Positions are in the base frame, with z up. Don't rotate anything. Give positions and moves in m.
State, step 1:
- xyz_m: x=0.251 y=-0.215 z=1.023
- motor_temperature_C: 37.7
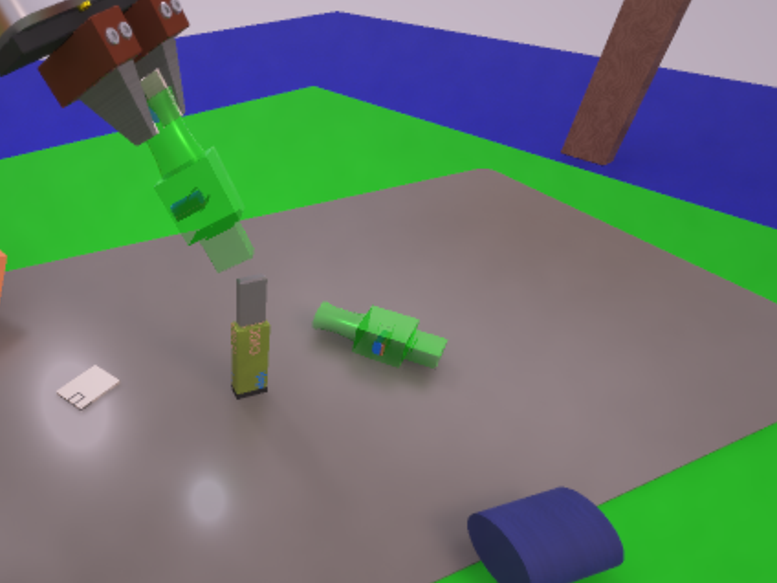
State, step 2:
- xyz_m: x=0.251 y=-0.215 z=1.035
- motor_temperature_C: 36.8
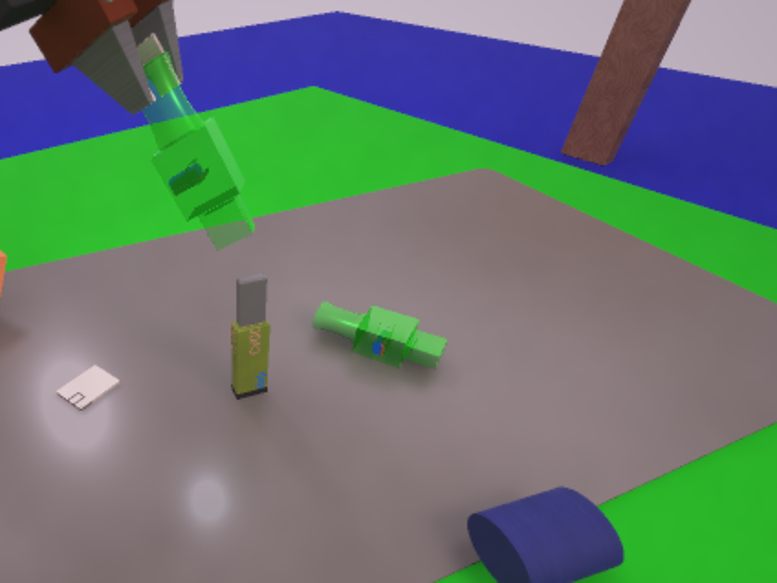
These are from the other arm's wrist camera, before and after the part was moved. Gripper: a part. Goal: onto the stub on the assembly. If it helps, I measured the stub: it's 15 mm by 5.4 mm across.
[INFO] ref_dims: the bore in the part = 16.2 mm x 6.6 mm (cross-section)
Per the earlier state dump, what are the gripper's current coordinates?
x=0.251 y=-0.215 z=1.035
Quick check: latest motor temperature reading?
36.8 C
